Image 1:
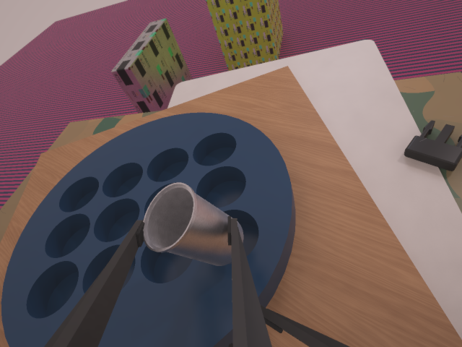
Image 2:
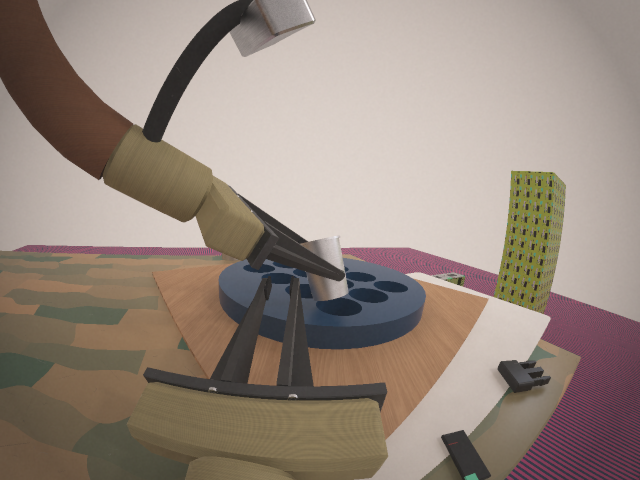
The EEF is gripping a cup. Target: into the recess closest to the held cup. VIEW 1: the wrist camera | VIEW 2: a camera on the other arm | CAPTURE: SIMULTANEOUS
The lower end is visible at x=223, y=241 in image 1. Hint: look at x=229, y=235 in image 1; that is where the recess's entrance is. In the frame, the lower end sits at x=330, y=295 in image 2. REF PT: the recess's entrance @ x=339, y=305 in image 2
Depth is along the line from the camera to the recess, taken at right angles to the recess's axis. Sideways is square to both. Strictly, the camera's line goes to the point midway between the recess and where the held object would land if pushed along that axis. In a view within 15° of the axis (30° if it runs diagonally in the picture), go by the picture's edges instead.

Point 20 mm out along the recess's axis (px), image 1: x=221, y=222
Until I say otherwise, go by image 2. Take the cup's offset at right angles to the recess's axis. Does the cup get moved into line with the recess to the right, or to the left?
right
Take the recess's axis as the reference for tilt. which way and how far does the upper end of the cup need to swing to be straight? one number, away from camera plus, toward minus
-9°
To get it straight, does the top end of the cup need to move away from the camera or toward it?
Toward
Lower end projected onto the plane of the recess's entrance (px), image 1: x=228, y=248
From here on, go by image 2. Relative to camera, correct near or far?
Far
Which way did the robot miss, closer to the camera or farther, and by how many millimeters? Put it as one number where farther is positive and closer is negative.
-7.0 mm
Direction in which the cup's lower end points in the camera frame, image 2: [0.22, 0.98, -0.03]
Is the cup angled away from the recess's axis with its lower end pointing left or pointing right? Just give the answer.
Right
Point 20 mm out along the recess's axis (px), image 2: x=341, y=287
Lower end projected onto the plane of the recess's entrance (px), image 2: x=329, y=307
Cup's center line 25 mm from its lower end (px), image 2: x=325, y=271
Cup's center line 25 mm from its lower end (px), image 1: x=201, y=230
